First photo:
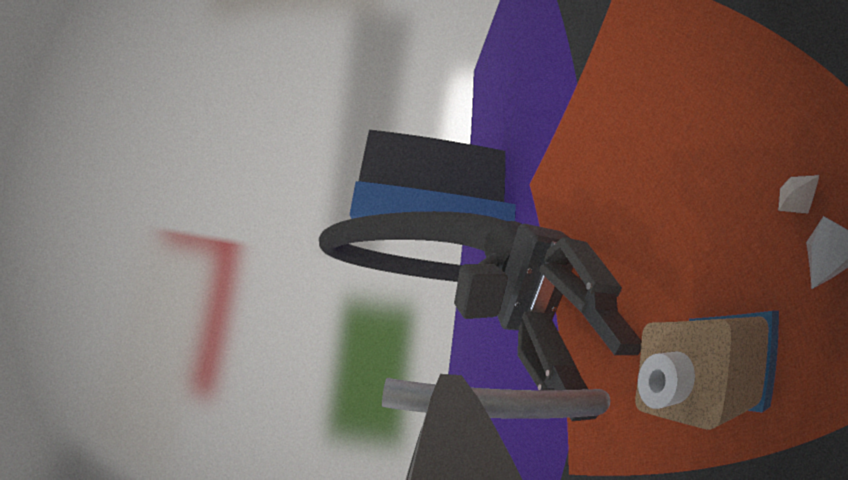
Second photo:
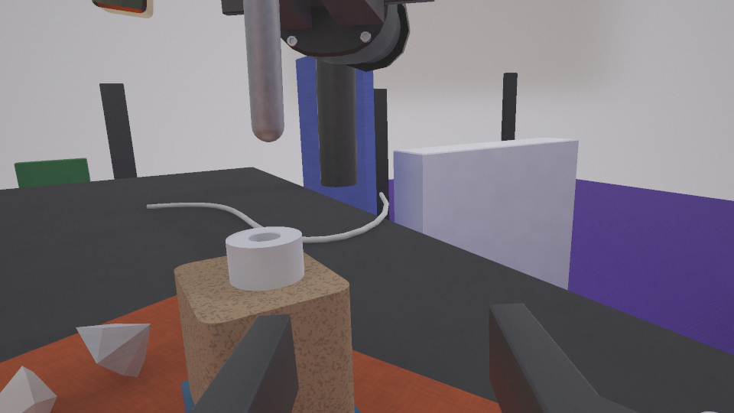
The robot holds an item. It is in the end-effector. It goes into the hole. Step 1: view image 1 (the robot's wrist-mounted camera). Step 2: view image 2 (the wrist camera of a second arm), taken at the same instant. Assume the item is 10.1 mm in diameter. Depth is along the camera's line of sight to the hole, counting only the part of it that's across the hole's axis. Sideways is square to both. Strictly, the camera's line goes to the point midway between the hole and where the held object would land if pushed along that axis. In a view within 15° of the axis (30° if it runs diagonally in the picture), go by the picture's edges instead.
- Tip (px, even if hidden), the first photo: (608, 401)
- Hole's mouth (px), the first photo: (656, 381)
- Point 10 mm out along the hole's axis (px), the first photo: (641, 383)
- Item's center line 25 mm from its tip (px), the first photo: (549, 404)
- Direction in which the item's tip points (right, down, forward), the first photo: [0.99, 0.12, -0.05]
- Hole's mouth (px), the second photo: (264, 236)
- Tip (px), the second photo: (268, 141)
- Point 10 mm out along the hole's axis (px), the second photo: (261, 206)
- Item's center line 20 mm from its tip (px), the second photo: (265, 76)
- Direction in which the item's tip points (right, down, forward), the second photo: [-0.02, 0.94, 0.33]
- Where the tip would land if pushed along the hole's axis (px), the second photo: (276, 232)
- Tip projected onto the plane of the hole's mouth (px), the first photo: (658, 392)

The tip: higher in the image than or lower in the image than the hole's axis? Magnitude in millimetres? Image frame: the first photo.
5.0 mm lower

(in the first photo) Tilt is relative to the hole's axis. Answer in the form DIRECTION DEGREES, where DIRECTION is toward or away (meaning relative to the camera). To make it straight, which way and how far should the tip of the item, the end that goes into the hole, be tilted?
away 6.5

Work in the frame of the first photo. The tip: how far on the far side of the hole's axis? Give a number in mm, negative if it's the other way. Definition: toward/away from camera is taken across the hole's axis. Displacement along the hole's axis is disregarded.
-0.6

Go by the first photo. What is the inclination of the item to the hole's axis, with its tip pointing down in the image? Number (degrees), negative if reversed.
2.7

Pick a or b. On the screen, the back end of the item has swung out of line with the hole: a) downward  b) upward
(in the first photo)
b
